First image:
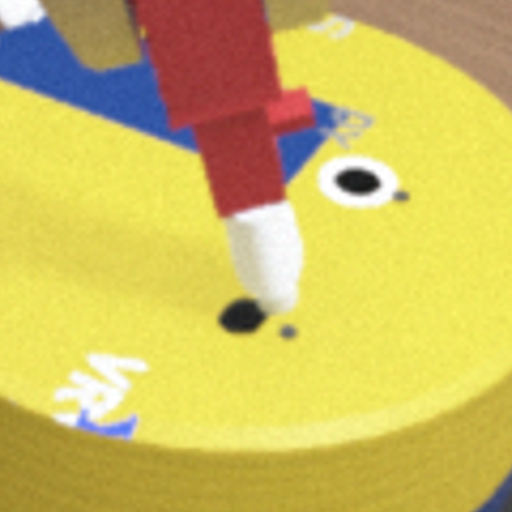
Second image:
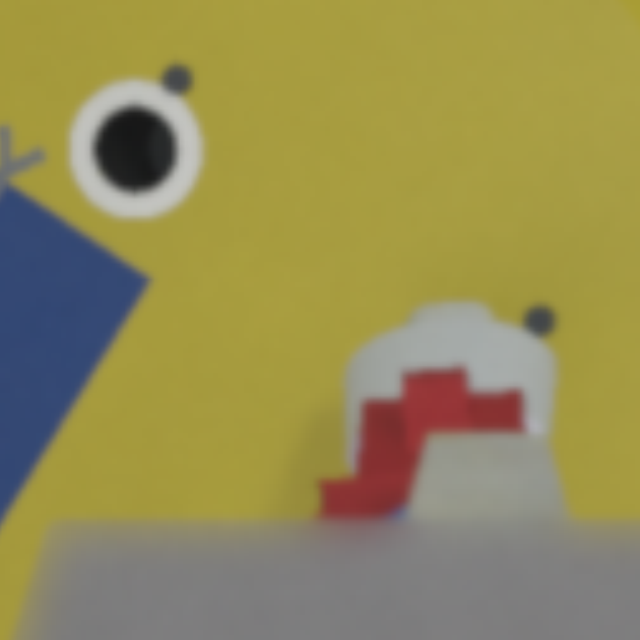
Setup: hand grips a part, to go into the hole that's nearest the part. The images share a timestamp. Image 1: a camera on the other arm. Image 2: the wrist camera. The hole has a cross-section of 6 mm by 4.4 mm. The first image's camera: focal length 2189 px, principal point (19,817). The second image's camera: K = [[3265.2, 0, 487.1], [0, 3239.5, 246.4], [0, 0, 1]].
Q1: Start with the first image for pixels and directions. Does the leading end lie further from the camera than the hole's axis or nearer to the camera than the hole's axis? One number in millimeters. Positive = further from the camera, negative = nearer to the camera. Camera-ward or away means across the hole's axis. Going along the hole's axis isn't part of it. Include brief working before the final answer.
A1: The first image: leading end at (276,293), hole at (243,316)
The second image: leading end at (451,333), hole at (495,391)
Let g be the gap along the axis, d the offset away from the first image's camera, and s the offset to the right in the first image
s ≈ 3.1 mm
In the first image it looks 2.7 mm out along the axis: 0.78 g + 0.63 d - 0.01 s = 2.7
In the second image it looks 1.3 mm out along the axis: 0.24 g + 0.83 d - 0.5 s = 1.3
Solving: g = 0.9 mm, d = 3.2 mm
=> 3.2
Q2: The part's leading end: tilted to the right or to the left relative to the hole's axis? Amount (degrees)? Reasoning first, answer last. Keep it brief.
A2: Leading end at (276,293)
30 mm back along its center line: (226,95)
If it were straight, that would be at (313,36)
The difference has a component of 78.6 px to the left
At about 10.78 px/mm, that's 78.6 / 10.78 = 7.3 mm
Its rear end leans asin(7.3 / 30) = 14° that way, so its leading end points to the right
=> right, 14 deg
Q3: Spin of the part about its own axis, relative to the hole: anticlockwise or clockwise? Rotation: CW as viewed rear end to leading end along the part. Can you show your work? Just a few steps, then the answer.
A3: Across its leading end, its midline runs from (257,297) to (296,288)
Matched to the hole, that would run from (259,287) to (294,298)
So it's rolled about 35° anticlockwise
=> anticlockwise
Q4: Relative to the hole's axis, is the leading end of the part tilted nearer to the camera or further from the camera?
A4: further
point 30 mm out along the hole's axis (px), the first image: (277,61)
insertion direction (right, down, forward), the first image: [-0.02, 0.61, 0.79]
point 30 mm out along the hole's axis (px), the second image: (365,438)
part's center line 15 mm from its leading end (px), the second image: (448,426)
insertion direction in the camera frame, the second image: [0.23, -0.04, 0.97]
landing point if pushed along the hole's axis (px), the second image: (455,332)
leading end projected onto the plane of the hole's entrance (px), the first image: (275,300)
